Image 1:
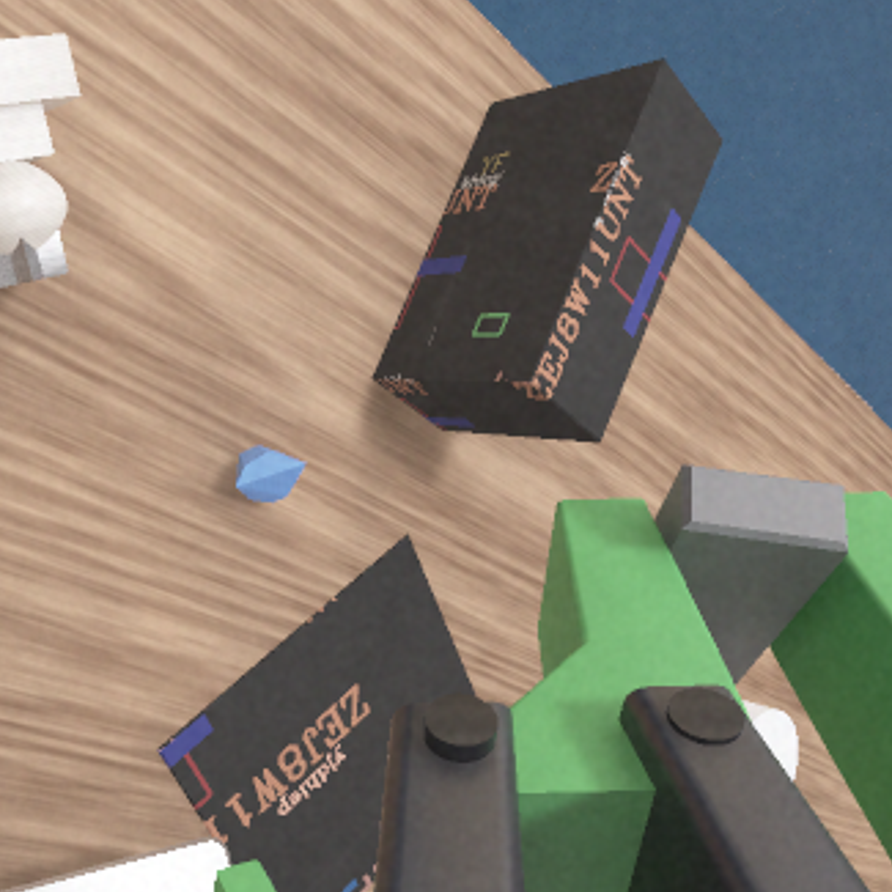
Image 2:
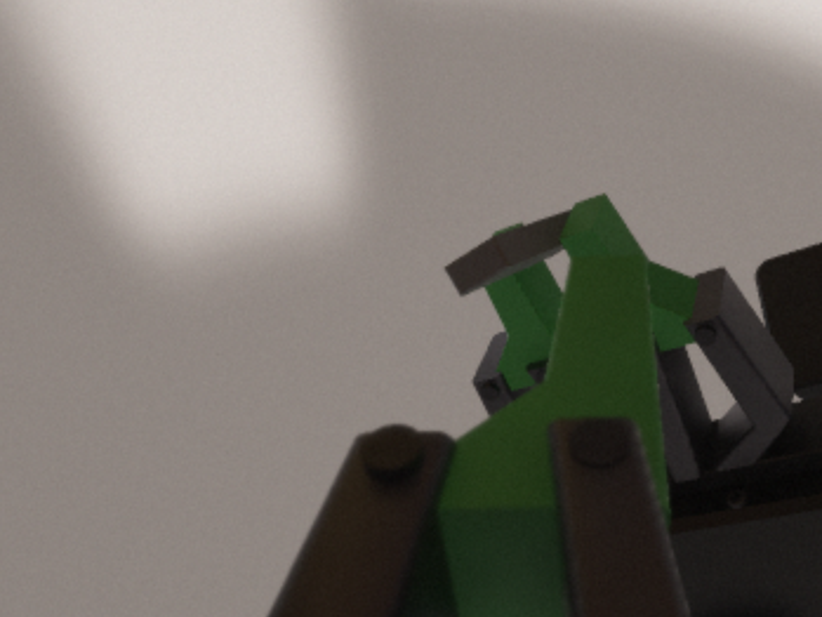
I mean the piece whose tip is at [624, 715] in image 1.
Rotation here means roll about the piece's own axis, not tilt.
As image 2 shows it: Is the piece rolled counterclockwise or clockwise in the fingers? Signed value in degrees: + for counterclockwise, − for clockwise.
11.6
